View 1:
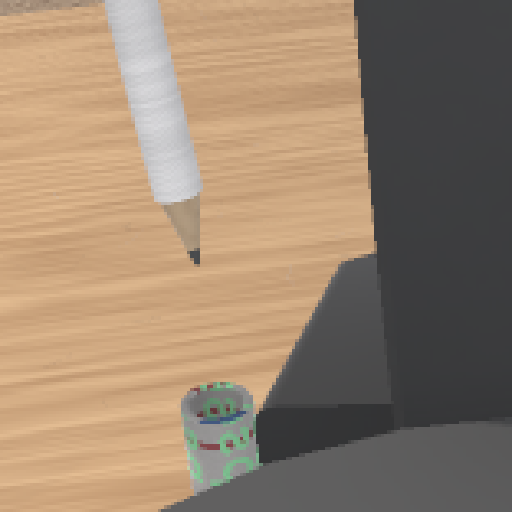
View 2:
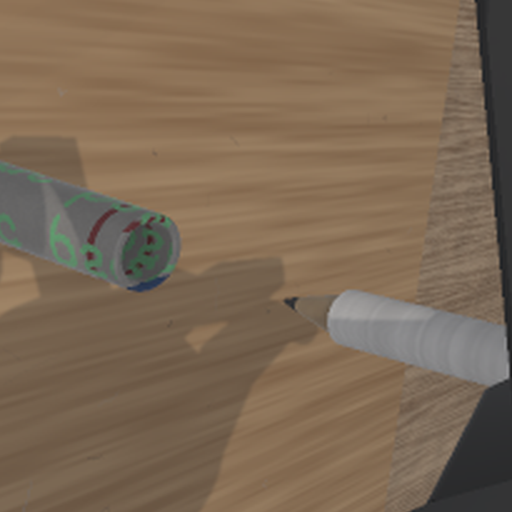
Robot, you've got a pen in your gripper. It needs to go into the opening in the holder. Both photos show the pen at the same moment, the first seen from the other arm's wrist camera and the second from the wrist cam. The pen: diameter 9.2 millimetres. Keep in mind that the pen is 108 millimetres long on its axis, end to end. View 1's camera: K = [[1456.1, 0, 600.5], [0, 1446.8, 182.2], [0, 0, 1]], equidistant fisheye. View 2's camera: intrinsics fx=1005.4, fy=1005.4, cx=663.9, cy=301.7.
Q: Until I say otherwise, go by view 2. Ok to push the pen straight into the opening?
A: Not yet. Swing the pen's rear end 3° down in the image and 10° away from the camera, pivoting on its leading end. Then guide it straight in.

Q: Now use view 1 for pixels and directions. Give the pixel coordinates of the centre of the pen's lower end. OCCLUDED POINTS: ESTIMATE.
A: (198,265)

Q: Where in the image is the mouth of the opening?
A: (216,401)

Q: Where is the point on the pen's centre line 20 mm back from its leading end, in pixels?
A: (171,164)

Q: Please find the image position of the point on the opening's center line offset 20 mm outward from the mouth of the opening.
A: (204,312)

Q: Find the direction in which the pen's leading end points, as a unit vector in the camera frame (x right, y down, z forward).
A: [0.14, 0.92, 0.37]

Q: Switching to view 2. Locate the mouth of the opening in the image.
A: (149,253)

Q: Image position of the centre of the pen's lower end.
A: (286,301)

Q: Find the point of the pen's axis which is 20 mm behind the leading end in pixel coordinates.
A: (375,324)

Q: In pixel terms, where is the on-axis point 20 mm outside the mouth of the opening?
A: (239,284)

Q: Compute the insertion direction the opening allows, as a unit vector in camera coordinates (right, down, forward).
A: [-0.91, -0.28, 0.30]

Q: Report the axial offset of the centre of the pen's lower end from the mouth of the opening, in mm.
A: 30.1 mm

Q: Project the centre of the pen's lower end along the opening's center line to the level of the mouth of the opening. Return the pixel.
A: (149,253)

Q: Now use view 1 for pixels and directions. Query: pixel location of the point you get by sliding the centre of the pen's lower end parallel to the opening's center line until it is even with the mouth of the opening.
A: (215,401)
